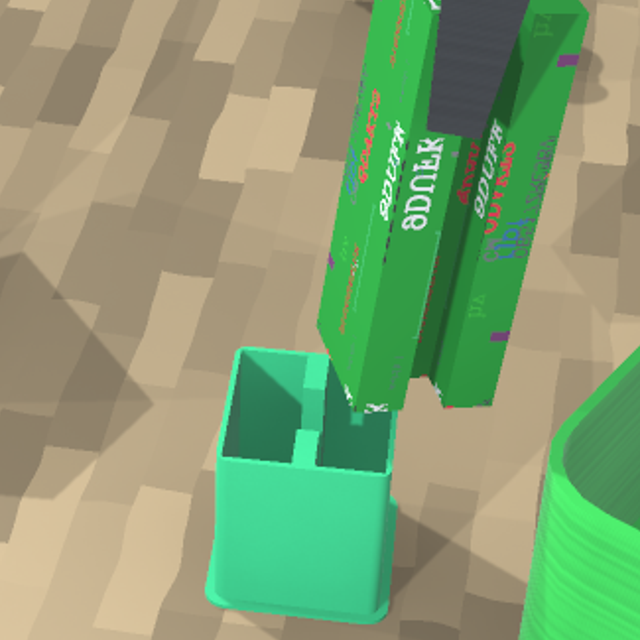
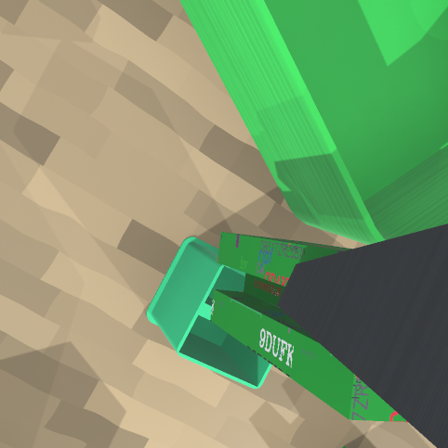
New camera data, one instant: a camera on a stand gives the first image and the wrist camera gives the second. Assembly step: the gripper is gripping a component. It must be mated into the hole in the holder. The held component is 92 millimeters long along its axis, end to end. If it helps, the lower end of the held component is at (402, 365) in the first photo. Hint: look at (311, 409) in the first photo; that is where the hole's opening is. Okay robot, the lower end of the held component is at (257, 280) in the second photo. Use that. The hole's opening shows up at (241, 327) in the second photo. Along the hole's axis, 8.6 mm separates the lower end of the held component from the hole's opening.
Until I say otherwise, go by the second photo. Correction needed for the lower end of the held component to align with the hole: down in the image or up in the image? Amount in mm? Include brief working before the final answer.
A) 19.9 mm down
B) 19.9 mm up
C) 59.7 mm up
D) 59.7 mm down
Tip at (257, 280), hole at (241, 327)
Gap along the axis ≈ 8.6 mm
Pushed straight in, it lands at (248, 274)
Its miss has a component of 53.0 px up in the image
Scale that way ≈ 2.67 px/mm
Offset = 53.0 / 2.67 = 19.9 mm
Answer: A
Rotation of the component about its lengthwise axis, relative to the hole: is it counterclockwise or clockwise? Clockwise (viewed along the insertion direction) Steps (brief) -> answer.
Across its tip, its midline runs from (252, 323) to (262, 236)
Matched to the hole, that would run from (238, 320) to (275, 240)
So it's rolled about 20° counterclockwise
Answer: Counterclockwise
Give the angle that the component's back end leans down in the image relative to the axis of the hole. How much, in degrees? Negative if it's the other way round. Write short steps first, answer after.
Tip at (257, 280)
10 mm back along its center line: (268, 284)
If it were straight, that would be at (269, 287)
The difference has a component of 3.6 px up in the image
At about 2.95 px/mm, that's 3.6 / 2.95 = 1.2 mm
Its back end leans asin(1.2 / 10) = 7° that way, so its tip points down in the image
Answer: -7
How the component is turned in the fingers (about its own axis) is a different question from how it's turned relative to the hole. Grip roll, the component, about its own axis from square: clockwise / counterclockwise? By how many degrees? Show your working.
Across its tip, its midline runs from (252, 323) to (262, 236)
Square in the fingers, that would run from (238, 320) to (275, 240)
So it's rolled about 20° counterclockwise
Answer: Counterclockwise, 20°
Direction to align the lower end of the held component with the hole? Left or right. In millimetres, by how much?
Left, 2.4 mm
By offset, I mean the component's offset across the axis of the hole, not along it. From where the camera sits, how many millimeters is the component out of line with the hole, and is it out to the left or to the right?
2.4 mm, to the right
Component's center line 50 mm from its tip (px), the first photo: (444, 167)
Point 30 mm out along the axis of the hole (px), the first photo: (317, 302)
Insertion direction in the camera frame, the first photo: [0.01, 0.76, 0.64]
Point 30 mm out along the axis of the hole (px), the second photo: (275, 358)
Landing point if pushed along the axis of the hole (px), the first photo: (399, 394)
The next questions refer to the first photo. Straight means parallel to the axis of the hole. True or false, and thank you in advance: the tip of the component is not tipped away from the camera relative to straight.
True
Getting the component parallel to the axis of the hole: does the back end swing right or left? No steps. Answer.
Left
